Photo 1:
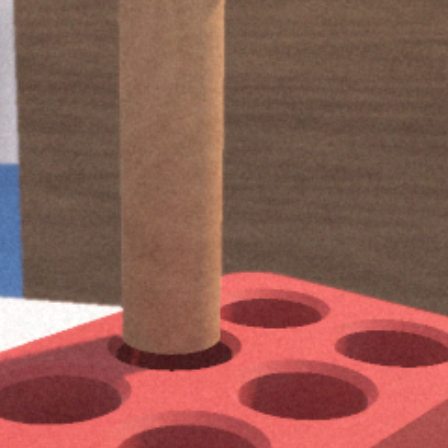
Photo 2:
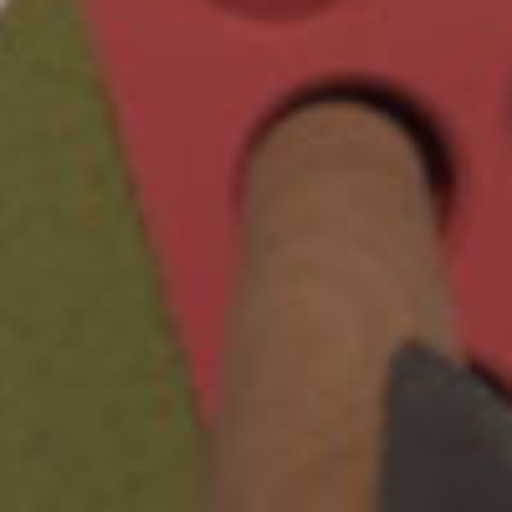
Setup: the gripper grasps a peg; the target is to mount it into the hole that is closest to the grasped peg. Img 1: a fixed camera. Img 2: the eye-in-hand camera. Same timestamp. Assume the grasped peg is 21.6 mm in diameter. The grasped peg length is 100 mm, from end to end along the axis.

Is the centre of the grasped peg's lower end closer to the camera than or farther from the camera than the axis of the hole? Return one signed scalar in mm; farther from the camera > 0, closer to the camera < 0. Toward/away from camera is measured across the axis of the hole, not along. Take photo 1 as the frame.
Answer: 1.8
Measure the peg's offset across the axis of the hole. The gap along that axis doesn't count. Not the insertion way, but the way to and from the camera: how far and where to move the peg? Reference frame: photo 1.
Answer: 1.8 mm closer to the camera
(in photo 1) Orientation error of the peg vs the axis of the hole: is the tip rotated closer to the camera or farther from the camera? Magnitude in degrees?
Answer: 0°
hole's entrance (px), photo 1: [174, 344]
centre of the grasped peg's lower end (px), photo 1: [171, 335]
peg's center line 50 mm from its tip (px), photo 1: [171, 111]
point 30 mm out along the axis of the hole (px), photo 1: [174, 212]
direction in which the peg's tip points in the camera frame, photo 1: [0.00, 0.97, 0.23]
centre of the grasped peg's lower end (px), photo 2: [336, 193]
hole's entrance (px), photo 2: [352, 193]
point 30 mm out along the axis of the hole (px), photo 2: [357, 281]
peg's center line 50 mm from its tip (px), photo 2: [342, 362]
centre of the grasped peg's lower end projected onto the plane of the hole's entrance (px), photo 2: [336, 190]
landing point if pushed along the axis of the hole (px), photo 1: [171, 341]
